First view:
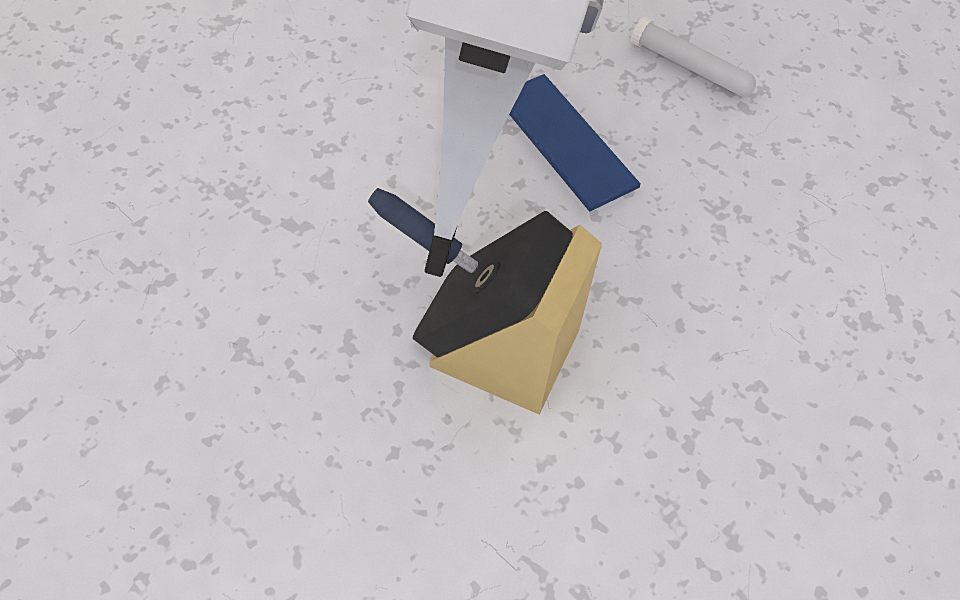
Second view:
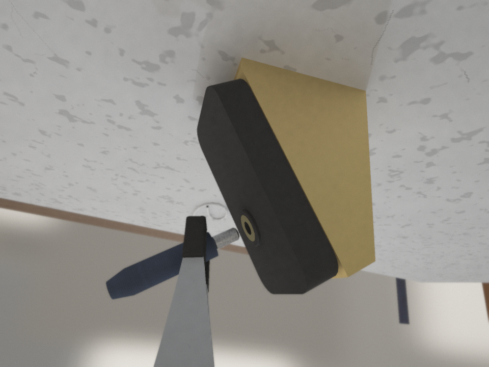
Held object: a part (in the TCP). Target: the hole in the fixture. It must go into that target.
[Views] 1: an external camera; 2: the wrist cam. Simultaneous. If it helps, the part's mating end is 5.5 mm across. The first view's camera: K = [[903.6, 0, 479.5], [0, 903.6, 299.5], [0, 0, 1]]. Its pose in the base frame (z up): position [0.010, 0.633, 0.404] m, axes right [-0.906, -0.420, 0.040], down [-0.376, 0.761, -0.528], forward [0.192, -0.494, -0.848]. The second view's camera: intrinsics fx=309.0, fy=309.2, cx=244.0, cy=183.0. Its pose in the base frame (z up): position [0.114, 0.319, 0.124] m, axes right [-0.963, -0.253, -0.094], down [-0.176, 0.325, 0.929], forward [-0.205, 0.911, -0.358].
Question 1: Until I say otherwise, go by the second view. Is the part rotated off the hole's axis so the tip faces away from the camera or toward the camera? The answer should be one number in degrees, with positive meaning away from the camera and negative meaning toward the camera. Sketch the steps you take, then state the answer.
If it were straight, the part would be seen about 73° from end-on
It's seen about 77° from end-on
Its back end leans 77 - 73 = 4° away from the camera, so its tip points toward the camera
Final answer: -4
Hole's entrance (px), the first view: [484, 276]
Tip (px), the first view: [475, 268]
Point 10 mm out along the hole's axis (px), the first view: [466, 261]
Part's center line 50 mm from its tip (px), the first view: [376, 197]
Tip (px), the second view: [237, 232]
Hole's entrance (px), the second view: [247, 228]
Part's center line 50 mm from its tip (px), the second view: [113, 288]
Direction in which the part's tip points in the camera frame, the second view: [0.88, -0.35, 0.30]
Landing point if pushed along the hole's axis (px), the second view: [247, 228]
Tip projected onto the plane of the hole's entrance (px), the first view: [484, 275]
